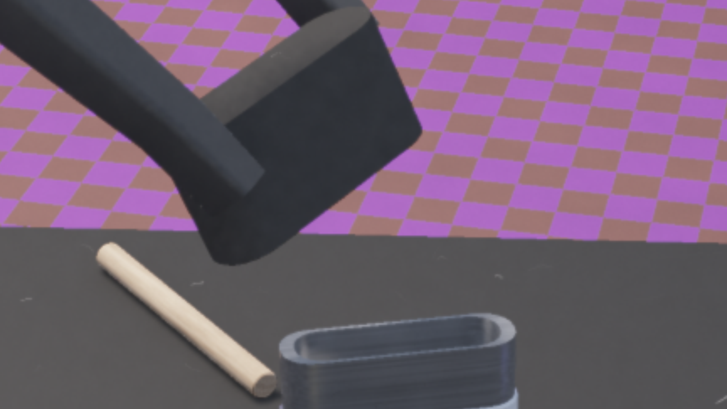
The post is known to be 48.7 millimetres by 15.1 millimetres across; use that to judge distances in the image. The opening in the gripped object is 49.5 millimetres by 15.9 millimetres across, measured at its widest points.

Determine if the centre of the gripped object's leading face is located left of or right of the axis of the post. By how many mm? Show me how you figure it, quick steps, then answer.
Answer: Leading end at (319, 192), post at (398, 338)
Gap along the axis ≈ 33.6 mm
Pushed straight on, it lands at (324, 344)
Its miss has a component of 73.7 px left
Scale that way ≈ 4.91 px/mm
Offset = 73.7 / 4.91 = 15.0 mm
Answer: left, 15.0 mm

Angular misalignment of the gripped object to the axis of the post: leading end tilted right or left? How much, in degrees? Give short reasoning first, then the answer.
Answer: Leading end at (319, 192)
20 mm back along its center line: (277, 105)
If it were straight, that would be at (315, 96)
The difference has a component of 38.3 px left
At about 5.21 px/mm, that's 38.3 / 5.21 = 7.4 mm
Its rear end leans asin(7.4 / 20) = 22° that way, so its leading end points right
Answer: right, 22 degrees

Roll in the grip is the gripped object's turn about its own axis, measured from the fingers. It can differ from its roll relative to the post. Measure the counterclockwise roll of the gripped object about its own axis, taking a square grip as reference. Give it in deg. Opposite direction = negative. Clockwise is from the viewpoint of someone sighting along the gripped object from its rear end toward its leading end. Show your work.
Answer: Across its leading end, its midline runs from (222, 265) to (411, 123)
Square in the fingers, that would run from (265, 265) to (368, 125)
So it's rolled about 26° clockwise
Answer: -26

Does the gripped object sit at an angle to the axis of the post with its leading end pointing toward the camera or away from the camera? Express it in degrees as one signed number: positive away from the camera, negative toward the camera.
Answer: 1

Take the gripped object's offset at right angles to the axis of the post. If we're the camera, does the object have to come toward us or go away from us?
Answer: away from us

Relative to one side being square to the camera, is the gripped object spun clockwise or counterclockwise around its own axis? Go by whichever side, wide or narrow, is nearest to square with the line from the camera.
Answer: counterclockwise

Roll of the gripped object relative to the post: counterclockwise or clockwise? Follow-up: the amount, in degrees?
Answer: counterclockwise, 30 degrees

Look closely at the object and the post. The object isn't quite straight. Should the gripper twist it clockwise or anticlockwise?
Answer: clockwise

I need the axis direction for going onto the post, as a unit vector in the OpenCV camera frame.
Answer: [0.01, 0.89, 0.46]

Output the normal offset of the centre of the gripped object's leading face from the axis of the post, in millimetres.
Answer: 15.1 mm
